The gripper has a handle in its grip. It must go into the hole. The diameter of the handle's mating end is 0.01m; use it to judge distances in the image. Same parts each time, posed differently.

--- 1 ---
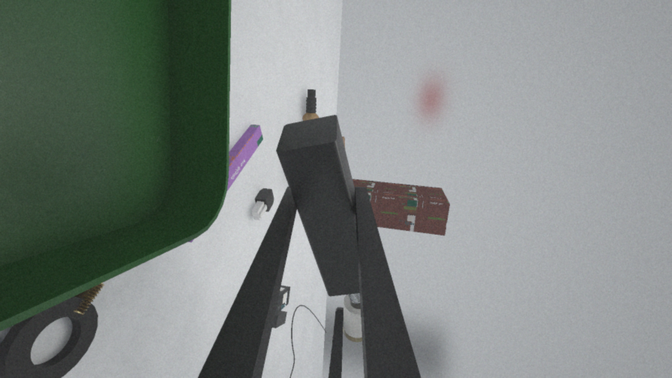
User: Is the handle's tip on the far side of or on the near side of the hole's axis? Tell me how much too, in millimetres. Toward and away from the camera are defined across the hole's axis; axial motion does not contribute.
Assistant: far side, 1.1 mm
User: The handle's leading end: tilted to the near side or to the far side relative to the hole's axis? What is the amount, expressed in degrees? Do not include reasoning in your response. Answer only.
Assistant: far side, 7 deg
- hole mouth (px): (358, 301)
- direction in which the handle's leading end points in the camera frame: [0.21, 0.77, 0.60]

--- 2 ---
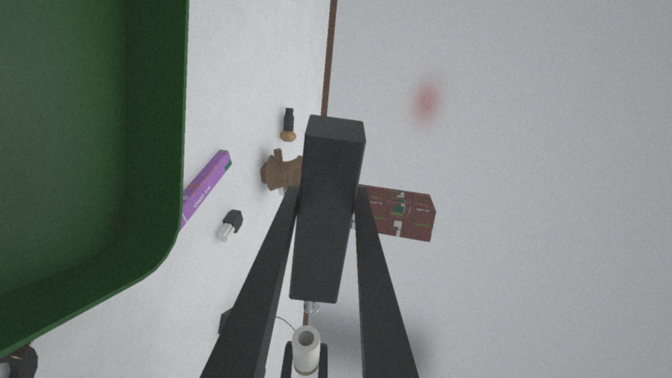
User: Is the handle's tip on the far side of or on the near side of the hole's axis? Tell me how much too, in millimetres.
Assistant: far side, 2.4 mm
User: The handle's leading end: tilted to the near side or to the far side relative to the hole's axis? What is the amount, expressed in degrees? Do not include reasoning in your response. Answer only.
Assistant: far side, 1 deg
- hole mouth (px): (306, 338)
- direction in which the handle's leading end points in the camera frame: [-0.13, 0.83, 0.54]

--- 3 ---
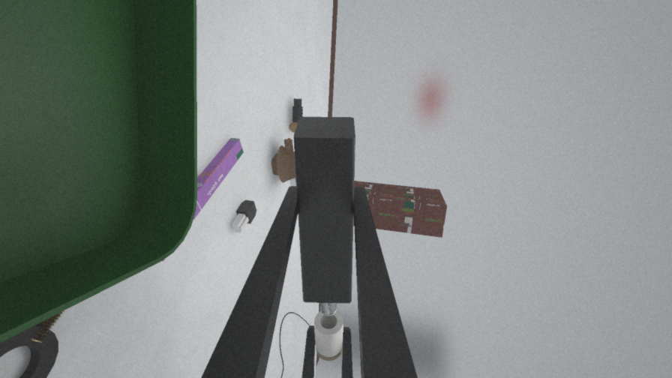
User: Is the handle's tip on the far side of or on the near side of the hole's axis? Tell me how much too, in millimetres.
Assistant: 0.0 mm
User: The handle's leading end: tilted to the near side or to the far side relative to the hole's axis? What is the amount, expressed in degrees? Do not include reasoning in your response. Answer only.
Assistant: 0 deg
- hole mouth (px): (328, 321)
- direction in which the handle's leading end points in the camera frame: [0.00, 0.84, 0.54]

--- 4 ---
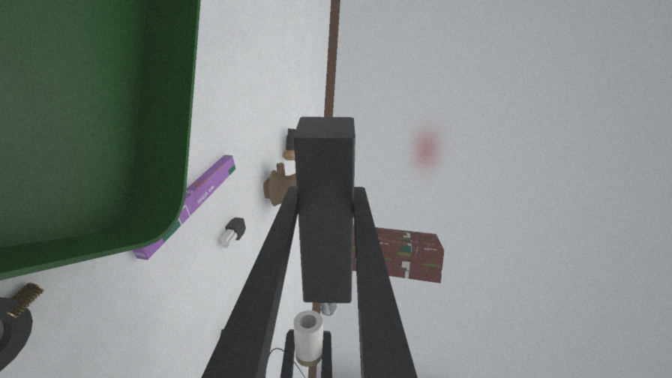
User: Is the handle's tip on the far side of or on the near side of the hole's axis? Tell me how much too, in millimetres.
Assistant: near side, 1.6 mm
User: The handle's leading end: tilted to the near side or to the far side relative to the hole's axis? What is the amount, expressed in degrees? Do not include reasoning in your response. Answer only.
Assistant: far side, 9 deg
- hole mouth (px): (308, 321)
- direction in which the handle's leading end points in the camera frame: [0.00, 0.84, 0.54]

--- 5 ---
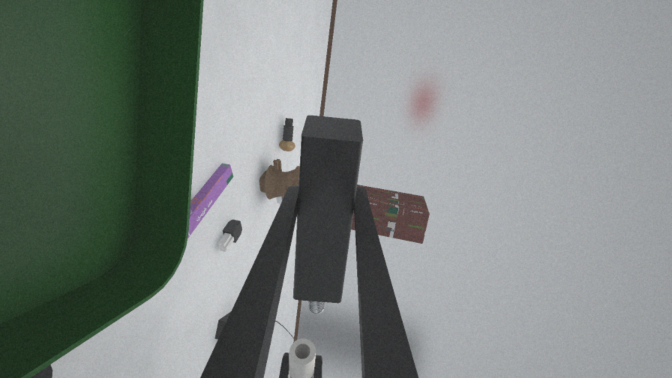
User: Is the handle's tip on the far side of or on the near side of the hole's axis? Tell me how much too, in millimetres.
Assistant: far side, 1.1 mm
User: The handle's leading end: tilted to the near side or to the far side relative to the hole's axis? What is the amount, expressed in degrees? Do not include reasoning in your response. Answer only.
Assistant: 0 deg
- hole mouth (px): (302, 351)
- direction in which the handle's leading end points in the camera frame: [-0.09, 0.83, 0.54]

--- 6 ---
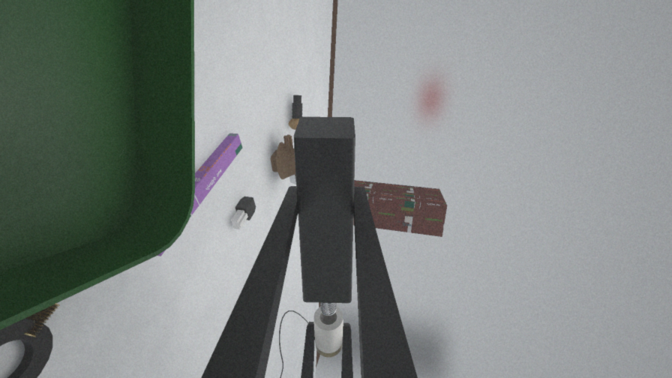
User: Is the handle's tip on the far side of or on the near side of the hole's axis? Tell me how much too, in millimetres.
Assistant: far side, 0.3 mm
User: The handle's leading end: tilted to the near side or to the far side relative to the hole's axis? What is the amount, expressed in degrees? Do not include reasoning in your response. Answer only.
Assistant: 0 deg
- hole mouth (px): (328, 316)
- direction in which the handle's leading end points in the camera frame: [0.00, 0.84, 0.54]

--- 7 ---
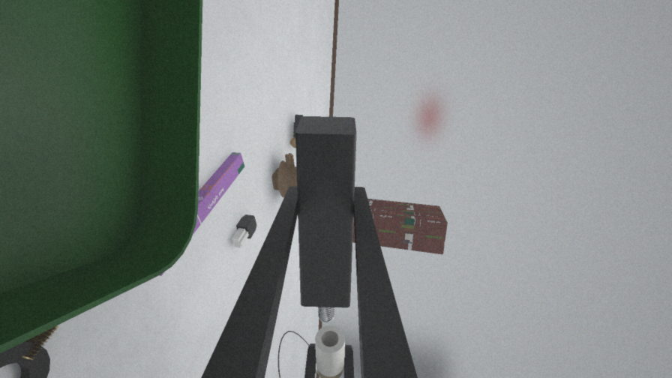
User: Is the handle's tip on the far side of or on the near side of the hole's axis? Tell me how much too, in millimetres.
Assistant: far side, 3.7 mm
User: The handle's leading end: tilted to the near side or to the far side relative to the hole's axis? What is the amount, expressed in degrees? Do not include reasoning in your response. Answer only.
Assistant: 0 deg
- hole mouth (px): (330, 338)
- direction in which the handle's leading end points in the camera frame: [-0.02, 0.87, 0.49]

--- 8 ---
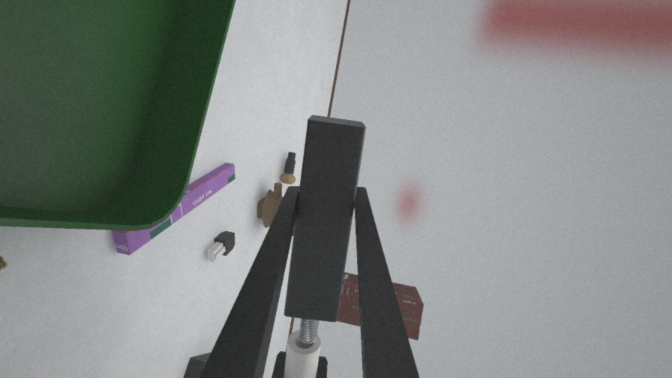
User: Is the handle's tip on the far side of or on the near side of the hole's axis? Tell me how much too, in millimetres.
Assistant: near side, 1.0 mm
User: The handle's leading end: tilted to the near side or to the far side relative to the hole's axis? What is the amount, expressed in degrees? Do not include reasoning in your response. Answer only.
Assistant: far side, 3 deg
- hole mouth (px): (304, 341)
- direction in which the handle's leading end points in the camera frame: [-0.14, 0.94, 0.31]
